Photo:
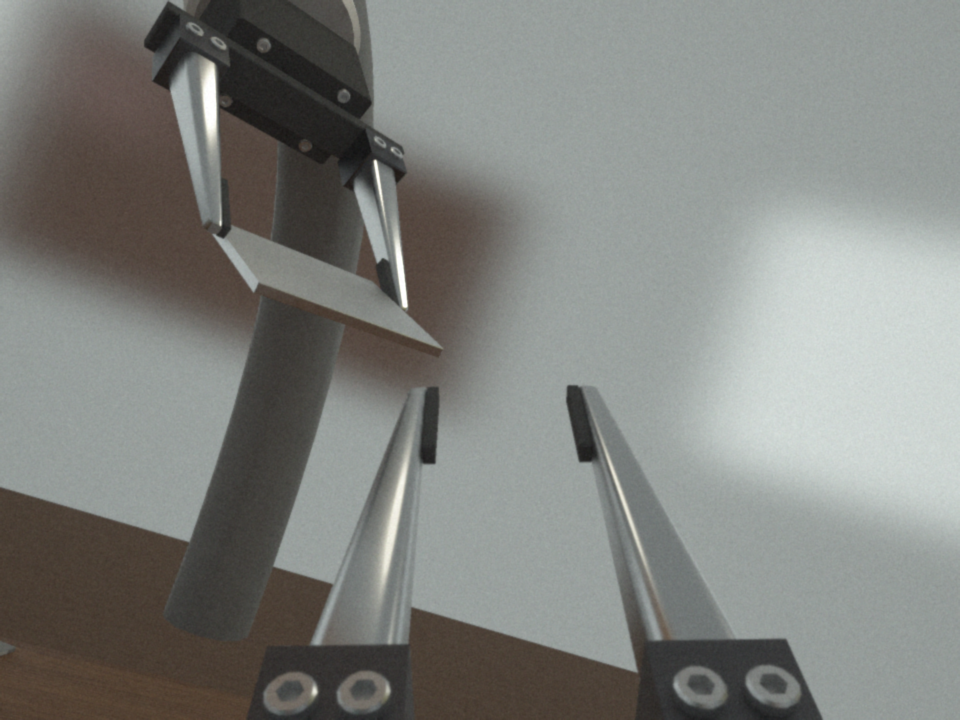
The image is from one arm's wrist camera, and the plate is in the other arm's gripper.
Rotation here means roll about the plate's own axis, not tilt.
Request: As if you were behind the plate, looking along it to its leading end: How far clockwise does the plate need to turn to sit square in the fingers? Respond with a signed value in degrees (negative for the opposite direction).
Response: -3

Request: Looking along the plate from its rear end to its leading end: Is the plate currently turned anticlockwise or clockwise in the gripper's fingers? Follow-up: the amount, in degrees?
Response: 3° clockwise

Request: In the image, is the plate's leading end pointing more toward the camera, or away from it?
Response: toward

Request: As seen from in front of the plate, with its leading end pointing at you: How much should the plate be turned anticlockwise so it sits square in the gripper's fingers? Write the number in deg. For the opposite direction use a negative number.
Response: -3

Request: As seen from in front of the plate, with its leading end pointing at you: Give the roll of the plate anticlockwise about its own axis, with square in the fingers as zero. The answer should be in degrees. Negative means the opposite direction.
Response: 3
